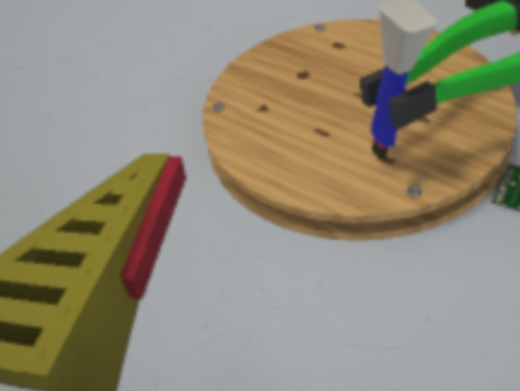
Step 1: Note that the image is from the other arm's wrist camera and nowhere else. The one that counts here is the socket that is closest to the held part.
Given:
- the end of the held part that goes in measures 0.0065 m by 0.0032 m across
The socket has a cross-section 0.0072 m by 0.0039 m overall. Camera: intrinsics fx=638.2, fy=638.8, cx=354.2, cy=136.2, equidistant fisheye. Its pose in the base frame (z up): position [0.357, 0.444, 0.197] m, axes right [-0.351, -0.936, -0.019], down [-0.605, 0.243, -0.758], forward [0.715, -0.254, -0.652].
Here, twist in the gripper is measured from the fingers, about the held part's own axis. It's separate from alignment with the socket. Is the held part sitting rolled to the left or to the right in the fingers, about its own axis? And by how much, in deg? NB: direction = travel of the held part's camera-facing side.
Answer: Can't tell exactly from this view: somewhere between 13° left and 39° right. I'd look again from closer, or from another side.
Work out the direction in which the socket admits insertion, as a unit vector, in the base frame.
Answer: [0.00, 0.00, -1.00]
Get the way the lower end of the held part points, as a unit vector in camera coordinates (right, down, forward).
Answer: [-0.12, 0.69, 0.71]
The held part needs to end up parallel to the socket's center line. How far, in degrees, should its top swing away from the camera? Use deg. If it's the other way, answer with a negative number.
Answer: 5
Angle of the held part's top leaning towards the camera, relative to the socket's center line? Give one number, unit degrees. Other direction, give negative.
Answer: 5
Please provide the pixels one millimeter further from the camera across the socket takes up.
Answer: 1.6
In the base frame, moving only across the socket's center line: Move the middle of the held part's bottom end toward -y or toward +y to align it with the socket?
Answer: -y
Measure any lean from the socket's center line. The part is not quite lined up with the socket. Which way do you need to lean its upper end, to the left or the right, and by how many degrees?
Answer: To the left, 8°
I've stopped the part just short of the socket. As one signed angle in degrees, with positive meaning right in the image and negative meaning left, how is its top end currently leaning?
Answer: 8°
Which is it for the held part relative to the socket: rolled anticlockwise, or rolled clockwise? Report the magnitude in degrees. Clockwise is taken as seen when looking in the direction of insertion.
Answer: Can't tell exactly from this view: probably between 50° clockwise and 3° anticlockwise. I'd look again from closer, or from another side.
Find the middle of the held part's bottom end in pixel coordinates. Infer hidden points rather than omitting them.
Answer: [378, 154]
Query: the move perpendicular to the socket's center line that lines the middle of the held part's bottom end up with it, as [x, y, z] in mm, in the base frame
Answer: [0.5, -3.8, 0.0]
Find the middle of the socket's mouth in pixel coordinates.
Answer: [386, 159]
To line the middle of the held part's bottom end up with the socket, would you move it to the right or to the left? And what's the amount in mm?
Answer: 3.3 mm right
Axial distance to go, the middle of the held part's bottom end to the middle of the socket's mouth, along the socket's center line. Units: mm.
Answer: 4.6 mm
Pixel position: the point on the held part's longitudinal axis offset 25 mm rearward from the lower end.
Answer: [387, 110]
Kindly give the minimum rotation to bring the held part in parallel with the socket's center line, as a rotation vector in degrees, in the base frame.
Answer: [-6, 7, 0]
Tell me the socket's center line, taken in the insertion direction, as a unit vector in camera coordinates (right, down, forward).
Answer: [0.02, 0.76, 0.65]
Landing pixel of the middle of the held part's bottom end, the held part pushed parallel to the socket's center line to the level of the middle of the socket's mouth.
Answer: [378, 162]
